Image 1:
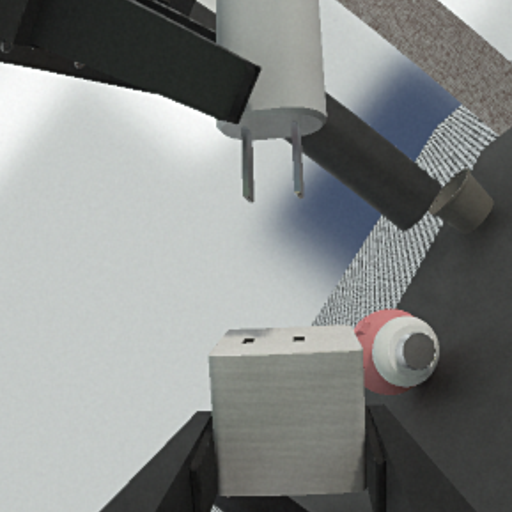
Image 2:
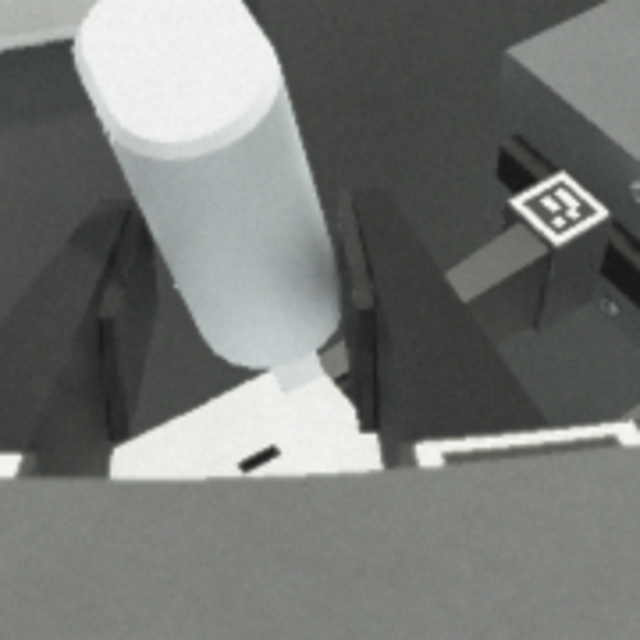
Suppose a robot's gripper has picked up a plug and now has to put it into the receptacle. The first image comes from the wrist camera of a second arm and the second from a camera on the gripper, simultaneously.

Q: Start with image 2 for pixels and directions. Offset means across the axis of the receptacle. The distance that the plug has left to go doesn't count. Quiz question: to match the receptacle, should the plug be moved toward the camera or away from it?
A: Toward it

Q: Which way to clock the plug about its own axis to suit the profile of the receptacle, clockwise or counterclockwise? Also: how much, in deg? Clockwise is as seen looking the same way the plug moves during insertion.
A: 8° counterclockwise

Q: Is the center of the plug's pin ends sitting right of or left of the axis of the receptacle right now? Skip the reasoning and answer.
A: right

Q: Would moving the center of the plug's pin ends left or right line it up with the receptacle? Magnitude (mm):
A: 1.9 mm left

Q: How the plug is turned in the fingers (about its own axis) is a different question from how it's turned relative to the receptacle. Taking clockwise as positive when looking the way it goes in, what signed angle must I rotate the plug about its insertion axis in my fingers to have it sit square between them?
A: 23°

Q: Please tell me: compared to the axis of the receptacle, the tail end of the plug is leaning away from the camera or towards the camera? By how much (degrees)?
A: 5° towards

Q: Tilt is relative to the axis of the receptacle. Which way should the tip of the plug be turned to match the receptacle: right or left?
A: Left

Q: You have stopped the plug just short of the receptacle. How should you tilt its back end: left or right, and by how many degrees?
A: Right, 9°
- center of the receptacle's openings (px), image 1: (273, 339)
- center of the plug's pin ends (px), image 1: (273, 198)
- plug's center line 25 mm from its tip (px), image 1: (270, 104)
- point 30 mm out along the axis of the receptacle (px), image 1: (268, 221)
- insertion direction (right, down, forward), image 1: [0.04, 1.00, -0.04]
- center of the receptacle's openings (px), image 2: (279, 486)
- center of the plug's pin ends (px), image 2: (283, 349)
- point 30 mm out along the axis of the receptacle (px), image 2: (272, 388)
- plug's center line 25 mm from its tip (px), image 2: (247, 257)
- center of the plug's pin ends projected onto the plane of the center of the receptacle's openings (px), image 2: (290, 469)
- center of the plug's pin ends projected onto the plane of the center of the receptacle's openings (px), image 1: (280, 341)
